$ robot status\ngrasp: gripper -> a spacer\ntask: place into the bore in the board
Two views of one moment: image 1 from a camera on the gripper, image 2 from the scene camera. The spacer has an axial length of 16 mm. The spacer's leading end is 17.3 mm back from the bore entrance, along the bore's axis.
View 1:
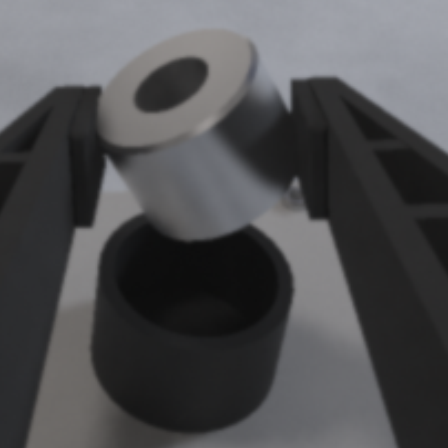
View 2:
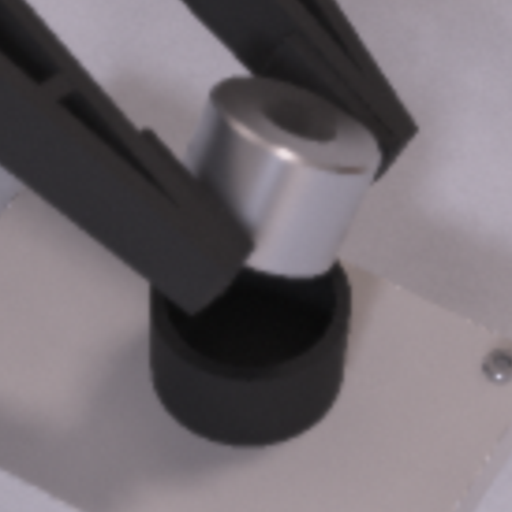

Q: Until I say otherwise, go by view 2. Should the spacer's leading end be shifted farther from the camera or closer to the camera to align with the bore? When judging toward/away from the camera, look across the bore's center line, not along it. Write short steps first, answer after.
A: View 2: leading end at [251, 226], bore at [250, 297]
View 1: leading end at [222, 172], bore at [196, 272]
Let g be the gap along the axis, d the offset away from view 2's camera, and s the offset to the right in view 2
s ≈ -0.3 mm
In view 2 it looks 9.1 mm out along the axis: 0.6 g + 0.8 d = 9.1
In view 1 it looks 13.0 mm out along the axis: 0.72 g - 0.52 d + 0.47 s = 13.0
Solving: g = 17.2 mm, d = -1.5 mm
Final answer: Farther
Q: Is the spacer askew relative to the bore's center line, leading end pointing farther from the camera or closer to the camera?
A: Closer
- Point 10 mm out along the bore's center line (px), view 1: [205, 217]
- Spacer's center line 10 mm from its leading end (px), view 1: [189, 116]
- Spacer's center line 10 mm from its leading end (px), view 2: [281, 158]
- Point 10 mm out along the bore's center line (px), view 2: [252, 252]
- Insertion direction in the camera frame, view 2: [-0.01, 0.50, 0.87]
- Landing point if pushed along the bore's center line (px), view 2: [247, 306]
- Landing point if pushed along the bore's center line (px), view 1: [205, 268]
